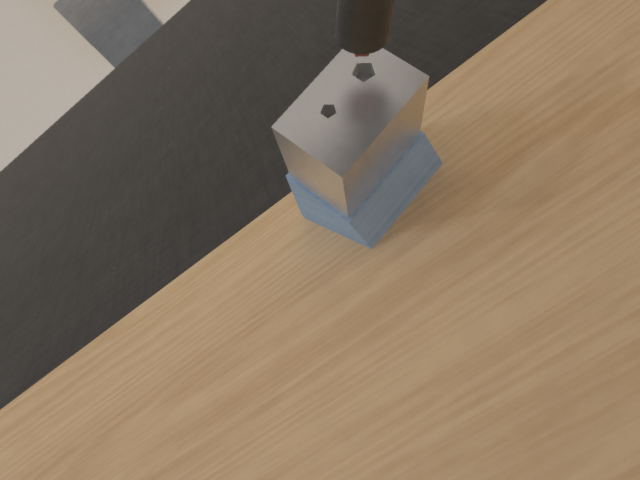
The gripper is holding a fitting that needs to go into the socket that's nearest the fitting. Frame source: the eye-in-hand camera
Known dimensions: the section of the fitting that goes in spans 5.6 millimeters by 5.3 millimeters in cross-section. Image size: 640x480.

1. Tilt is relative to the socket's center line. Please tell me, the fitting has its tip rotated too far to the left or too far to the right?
Too far to the left.
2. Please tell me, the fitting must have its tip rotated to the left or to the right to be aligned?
To the right.
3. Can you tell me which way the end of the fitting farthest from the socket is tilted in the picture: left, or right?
Right
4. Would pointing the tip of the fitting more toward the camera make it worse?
Yes
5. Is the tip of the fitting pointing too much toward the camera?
Yes
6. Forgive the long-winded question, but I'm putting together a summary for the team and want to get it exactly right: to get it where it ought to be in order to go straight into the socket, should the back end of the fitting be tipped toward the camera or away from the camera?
Toward
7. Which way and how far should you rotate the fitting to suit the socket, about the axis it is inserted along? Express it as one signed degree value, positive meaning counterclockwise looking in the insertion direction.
+28°
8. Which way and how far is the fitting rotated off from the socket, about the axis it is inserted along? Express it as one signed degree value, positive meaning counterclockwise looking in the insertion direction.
-28°
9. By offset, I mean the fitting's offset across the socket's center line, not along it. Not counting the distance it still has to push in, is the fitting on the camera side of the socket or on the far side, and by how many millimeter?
On the camera side, 1.3 mm.
